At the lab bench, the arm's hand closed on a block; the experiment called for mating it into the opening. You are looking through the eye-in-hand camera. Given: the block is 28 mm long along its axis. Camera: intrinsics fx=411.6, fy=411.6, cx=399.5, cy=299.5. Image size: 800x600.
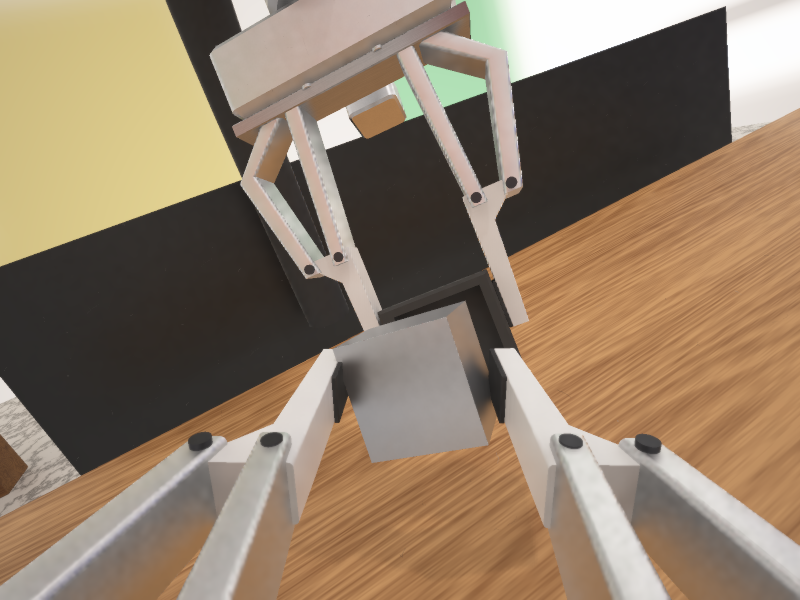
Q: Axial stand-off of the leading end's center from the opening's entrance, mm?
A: Unclear when looking along the axis: probably 24 to 43 mm. A look from the side would settle it.
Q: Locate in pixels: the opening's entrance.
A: [452, 344]
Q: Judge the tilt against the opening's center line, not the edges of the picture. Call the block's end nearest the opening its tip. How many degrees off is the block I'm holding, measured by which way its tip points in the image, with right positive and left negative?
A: 9°
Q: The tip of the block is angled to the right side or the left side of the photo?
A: It is angled to the right side.
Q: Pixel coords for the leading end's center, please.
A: [431, 365]
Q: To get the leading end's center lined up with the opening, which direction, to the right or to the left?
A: right
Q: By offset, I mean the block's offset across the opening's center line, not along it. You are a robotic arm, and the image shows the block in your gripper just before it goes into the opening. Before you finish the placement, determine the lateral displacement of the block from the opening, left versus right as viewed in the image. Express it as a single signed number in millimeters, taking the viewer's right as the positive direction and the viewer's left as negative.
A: -5.6 mm
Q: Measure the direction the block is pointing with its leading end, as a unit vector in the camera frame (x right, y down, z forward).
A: [0.34, -0.16, 0.93]
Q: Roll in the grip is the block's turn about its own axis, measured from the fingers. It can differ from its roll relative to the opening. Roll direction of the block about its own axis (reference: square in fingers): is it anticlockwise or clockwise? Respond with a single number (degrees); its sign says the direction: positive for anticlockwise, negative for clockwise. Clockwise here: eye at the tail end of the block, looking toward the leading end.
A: 19
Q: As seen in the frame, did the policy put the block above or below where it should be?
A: Below
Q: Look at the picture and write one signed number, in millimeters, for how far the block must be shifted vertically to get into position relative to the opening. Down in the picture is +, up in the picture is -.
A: -2.0 mm
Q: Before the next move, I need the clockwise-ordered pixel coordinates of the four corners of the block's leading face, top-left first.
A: [368, 329], [465, 300], [499, 406], [401, 424]
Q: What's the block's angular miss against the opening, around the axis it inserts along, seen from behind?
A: 4 degrees clockwise
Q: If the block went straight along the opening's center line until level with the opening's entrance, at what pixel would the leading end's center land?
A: [439, 348]
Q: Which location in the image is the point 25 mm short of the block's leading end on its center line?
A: [409, 391]
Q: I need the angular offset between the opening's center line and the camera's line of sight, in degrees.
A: 12°
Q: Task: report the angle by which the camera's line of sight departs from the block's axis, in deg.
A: 24°
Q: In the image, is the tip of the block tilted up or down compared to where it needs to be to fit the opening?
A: up
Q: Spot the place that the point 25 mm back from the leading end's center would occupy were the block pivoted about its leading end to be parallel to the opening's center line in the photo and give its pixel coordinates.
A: [422, 386]
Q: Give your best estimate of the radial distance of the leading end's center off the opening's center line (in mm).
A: 5.9 mm
